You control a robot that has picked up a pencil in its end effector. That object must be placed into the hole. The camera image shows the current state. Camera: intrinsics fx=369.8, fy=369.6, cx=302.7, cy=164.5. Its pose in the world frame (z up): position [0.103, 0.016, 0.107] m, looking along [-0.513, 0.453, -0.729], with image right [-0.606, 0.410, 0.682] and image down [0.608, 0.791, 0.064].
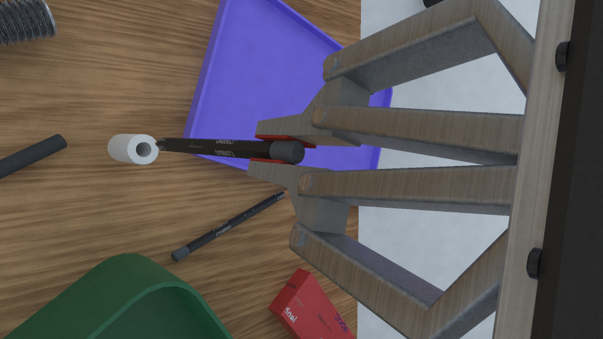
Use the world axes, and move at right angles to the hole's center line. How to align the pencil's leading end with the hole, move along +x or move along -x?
+x

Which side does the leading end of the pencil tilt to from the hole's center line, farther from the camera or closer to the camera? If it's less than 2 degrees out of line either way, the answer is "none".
none

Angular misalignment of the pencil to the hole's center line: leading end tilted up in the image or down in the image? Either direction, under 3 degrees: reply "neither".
neither

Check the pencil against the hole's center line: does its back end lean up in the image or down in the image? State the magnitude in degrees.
0 degrees

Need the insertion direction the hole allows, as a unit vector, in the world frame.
[0.00, 0.00, -1.00]

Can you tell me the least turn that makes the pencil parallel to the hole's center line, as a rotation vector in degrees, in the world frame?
[1, 0, 0]

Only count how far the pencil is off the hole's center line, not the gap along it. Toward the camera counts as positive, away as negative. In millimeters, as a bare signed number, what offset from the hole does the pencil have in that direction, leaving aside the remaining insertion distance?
-2.5

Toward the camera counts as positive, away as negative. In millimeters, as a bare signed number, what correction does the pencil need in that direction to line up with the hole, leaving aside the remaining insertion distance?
2.5

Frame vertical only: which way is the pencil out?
Toward the top

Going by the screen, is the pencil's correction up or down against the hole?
The correction is down on the screen.

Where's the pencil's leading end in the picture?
(155, 143)

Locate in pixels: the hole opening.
(143, 149)

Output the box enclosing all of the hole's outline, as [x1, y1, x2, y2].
[135, 142, 151, 157]

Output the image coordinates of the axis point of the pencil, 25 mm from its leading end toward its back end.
(176, 144)

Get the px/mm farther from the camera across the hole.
1.9

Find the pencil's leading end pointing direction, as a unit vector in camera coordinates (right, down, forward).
[-0.69, -0.07, 0.72]

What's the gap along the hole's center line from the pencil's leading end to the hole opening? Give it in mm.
9.2 mm

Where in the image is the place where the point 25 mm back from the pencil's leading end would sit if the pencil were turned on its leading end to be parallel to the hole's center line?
(175, 144)

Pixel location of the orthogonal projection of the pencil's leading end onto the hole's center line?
(150, 150)

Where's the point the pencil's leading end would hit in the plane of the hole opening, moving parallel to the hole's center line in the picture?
(148, 143)
